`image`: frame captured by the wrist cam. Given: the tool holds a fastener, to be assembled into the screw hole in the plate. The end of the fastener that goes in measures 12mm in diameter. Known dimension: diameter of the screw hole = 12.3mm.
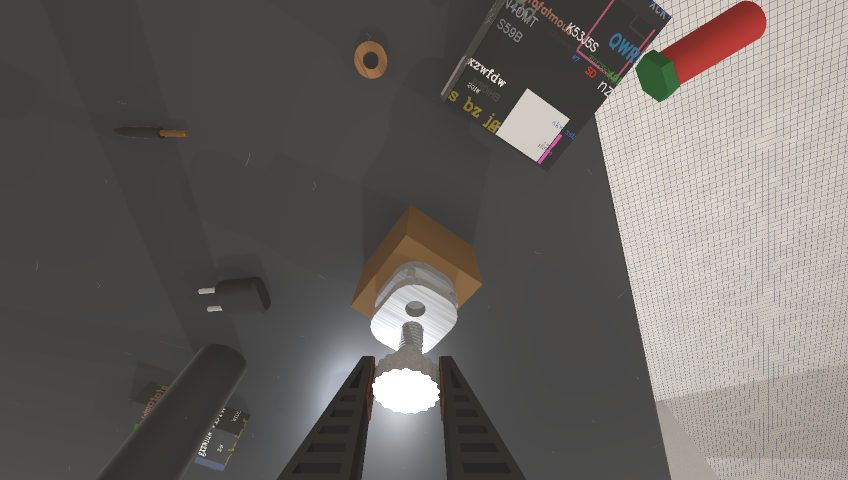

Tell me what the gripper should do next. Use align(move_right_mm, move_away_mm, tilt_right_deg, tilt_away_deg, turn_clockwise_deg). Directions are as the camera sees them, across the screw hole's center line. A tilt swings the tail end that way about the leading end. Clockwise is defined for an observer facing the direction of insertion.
align(0.9, 8.2, 2, -3, 0)
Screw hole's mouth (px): (415, 309)
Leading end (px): (412, 329)
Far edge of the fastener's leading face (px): (412, 337)
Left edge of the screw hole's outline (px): (405, 308)
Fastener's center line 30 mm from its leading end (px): (407, 378)
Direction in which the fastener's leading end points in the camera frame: [0.07, -0.48, 0.88]
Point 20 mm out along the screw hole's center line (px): (414, 332)
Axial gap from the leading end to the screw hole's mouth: 26.8 mm
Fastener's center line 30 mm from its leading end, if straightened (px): (410, 376)
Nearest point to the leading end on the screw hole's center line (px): (413, 341)
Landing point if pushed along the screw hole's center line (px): (414, 297)
